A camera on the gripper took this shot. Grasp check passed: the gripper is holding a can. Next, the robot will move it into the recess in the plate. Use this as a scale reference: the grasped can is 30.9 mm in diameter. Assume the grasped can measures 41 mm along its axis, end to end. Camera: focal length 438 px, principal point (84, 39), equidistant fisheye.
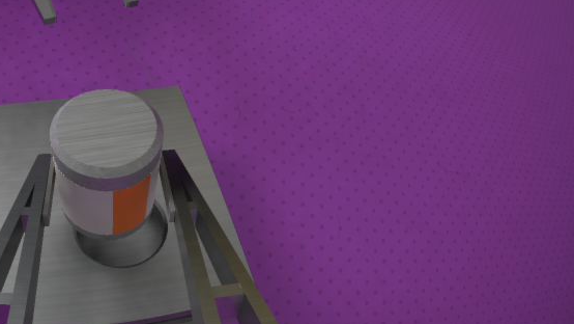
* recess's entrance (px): (120, 224)
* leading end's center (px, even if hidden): (107, 201)
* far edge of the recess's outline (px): (122, 188)
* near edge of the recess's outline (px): (117, 265)
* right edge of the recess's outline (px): (164, 227)
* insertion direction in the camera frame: [0.02, 0.78, 0.62]
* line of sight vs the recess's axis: 27.6 deg
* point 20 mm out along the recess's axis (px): (123, 196)
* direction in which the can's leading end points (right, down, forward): [0.05, 0.77, 0.63]
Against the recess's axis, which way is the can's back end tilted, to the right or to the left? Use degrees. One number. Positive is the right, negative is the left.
-1.7
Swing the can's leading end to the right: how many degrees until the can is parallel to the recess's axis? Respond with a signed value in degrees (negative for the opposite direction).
-1.7
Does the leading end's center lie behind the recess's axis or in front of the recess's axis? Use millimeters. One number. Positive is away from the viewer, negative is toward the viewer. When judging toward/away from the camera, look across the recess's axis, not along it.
2.3
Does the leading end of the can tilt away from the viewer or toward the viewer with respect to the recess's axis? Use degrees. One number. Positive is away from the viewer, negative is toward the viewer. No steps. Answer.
1.2
